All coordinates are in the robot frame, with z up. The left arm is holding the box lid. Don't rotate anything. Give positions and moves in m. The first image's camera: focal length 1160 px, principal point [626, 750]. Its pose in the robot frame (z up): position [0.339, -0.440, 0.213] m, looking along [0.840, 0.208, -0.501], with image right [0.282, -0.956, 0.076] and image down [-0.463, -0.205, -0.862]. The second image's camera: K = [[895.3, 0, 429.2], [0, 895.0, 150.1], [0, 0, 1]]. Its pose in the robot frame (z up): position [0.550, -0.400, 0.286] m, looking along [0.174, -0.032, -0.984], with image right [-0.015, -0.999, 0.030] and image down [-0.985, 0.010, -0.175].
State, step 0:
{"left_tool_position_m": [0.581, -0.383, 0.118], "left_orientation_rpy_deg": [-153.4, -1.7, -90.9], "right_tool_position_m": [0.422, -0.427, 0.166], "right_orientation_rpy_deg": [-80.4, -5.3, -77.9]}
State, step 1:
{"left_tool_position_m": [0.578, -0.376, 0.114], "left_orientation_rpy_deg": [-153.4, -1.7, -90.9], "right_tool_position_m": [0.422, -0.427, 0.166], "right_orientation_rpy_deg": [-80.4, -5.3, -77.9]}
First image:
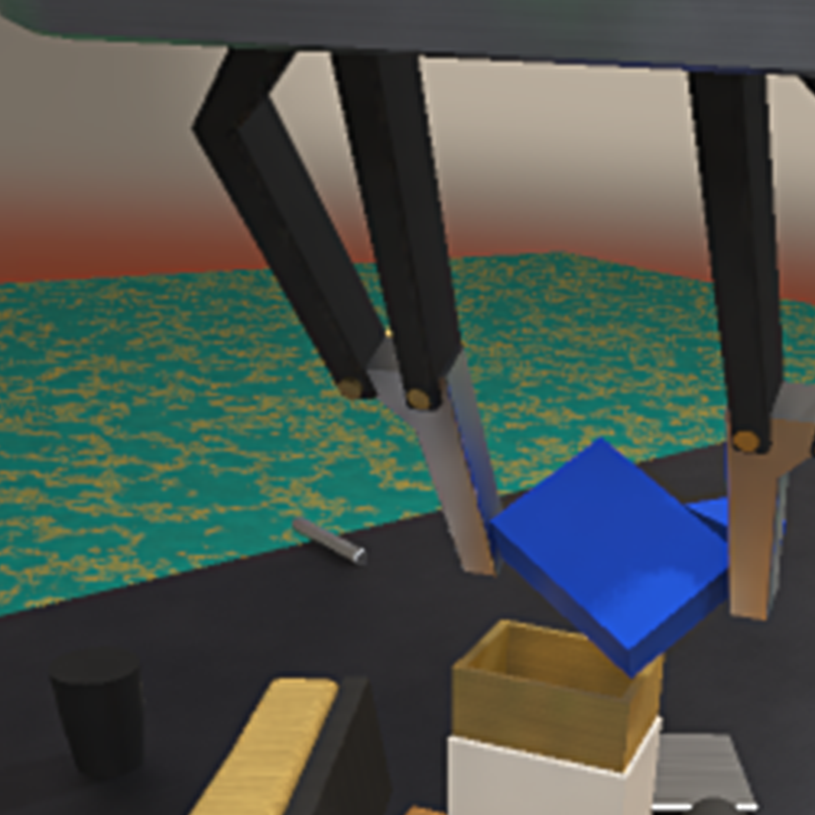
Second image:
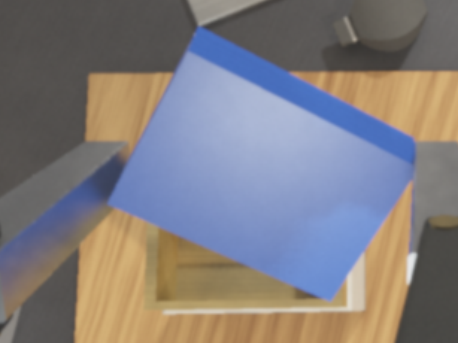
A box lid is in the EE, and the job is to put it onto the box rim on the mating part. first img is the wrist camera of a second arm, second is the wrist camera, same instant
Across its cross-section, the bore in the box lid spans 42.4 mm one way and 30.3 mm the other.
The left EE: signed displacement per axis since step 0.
[-0.003, 0.007, -0.004]

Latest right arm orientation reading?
[-80.4, -5.3, -77.9]

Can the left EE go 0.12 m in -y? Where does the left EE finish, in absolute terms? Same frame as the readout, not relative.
[0.578, -0.496, 0.114]
